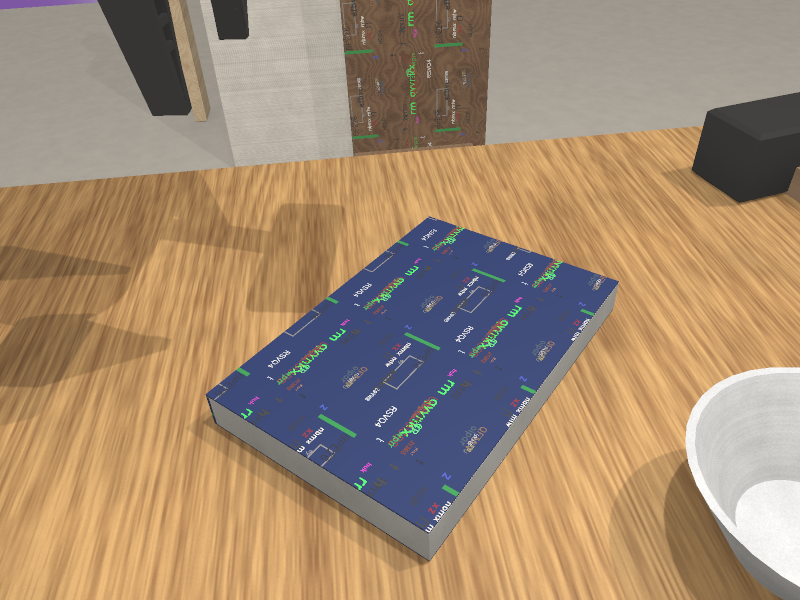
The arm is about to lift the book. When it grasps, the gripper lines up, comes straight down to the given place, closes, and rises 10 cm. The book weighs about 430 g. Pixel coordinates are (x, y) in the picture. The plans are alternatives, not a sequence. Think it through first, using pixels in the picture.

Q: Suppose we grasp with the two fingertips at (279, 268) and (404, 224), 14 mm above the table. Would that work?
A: Way in: clear.
Between the pads: nothing. They close 9 mm to the side of it.
Answer: No

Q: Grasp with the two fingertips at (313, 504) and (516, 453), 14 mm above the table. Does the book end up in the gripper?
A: Way in: clear.
The fingers overlap it by 7 mm from their tips.
They meet a corner or a slope.
That's too steep for friction to hold.
Answer: No.
